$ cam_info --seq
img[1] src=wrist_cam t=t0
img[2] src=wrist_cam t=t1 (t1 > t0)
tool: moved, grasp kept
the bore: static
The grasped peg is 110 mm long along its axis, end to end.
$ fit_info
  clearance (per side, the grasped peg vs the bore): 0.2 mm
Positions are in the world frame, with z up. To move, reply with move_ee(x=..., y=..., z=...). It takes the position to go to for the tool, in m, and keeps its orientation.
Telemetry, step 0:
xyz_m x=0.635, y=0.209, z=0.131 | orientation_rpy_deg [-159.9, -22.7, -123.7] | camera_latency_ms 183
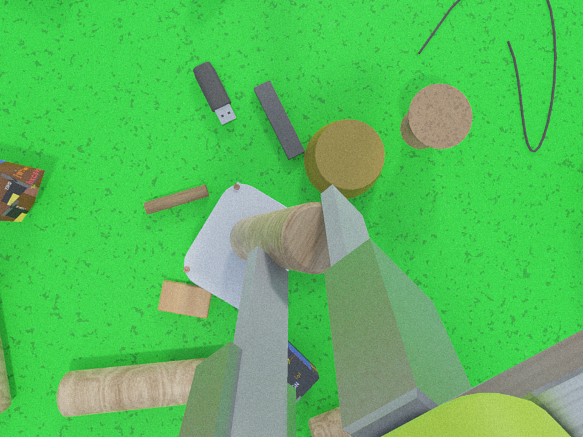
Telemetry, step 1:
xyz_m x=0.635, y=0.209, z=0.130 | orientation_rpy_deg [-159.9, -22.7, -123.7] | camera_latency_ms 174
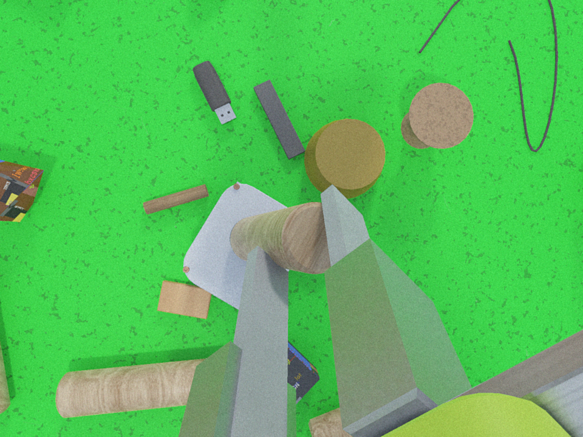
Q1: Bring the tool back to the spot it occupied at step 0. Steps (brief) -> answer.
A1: Now at x=0.635, y=0.209, z=0.130
Move by x=0.000, y=0.000, z=0.001
x: 0.635 + 0.000 = 0.635
y: 0.209 + 0.000 = 0.209
z: 0.130 + 0.001 = 0.131
Answer: move_ee(x=0.635, y=0.209, z=0.131)
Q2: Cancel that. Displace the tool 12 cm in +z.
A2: move_ee(x=0.635, y=0.209, z=0.250)
